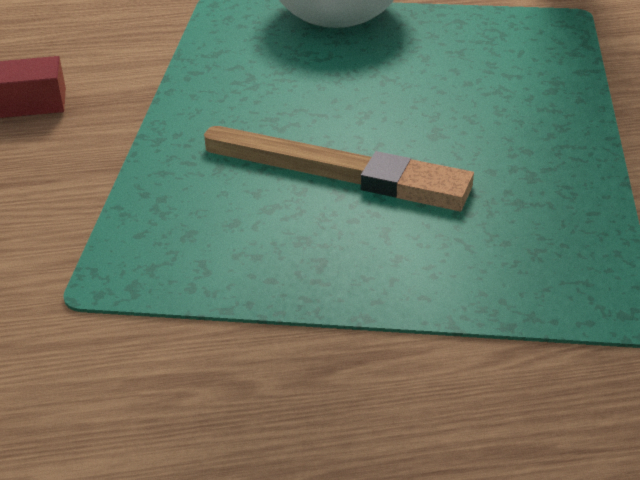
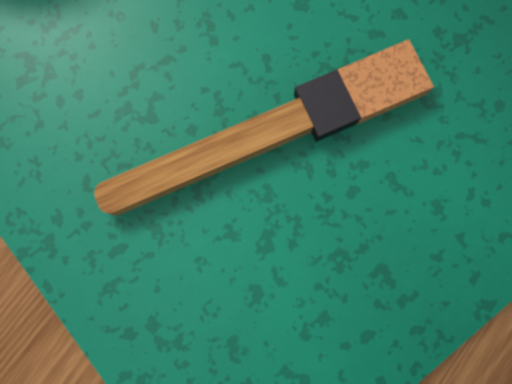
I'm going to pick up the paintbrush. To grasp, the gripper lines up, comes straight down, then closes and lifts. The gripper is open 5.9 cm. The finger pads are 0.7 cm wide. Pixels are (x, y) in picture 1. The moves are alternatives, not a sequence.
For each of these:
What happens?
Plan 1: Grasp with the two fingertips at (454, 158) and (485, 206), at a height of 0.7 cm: It slips out as the fingers close.
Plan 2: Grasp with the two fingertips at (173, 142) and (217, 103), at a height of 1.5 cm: The fingers miss it, and close on air.
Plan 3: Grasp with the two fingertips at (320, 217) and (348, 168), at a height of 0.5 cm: A finger hits the paintbrush on the way in.
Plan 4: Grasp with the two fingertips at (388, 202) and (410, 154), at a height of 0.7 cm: It's held firmly, and lifts cleanly.
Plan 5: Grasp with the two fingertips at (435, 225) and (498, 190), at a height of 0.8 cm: The fingers miss it, and close on air.
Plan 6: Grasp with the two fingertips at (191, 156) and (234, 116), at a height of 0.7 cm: It's held firmly, and lifts cleanly.
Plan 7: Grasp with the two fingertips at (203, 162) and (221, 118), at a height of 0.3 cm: It's held firmly, and lifts cleanly.
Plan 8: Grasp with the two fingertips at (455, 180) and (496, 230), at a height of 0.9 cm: A finger hits the paintbrush on the way in.
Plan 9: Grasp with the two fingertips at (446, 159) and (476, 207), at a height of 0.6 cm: It slips out as the fingers close.
